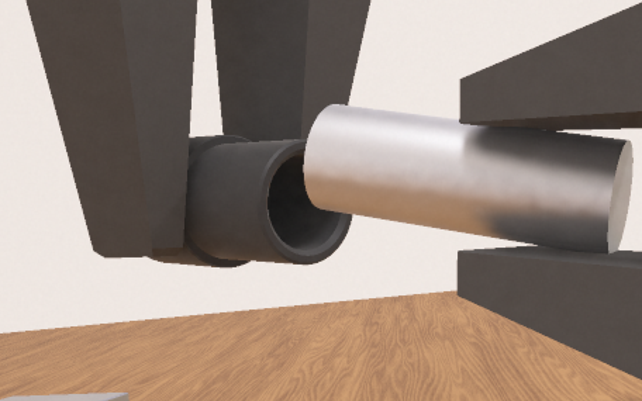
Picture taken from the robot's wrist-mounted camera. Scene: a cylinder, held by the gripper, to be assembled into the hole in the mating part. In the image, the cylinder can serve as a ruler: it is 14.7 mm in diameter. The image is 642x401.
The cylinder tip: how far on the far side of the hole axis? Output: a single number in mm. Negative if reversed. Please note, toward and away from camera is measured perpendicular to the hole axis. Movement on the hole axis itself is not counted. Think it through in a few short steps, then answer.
Tip at [330, 157], hole at [309, 202]
Gap along the axis ≈ 12.6 mm
Pushed straight in, it lands at [272, 159]
Its miss has a component of 36.1 px to the near side
Scale that way ≈ 5.22 px/mm
Offset = 36.1 / 5.22 = 6.9 mm
=> -6.9
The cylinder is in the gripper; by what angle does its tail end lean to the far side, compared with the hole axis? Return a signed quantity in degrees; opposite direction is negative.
20
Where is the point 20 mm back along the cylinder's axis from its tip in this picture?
[466, 176]
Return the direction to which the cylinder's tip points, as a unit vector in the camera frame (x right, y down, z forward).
[-0.93, -0.14, 0.33]
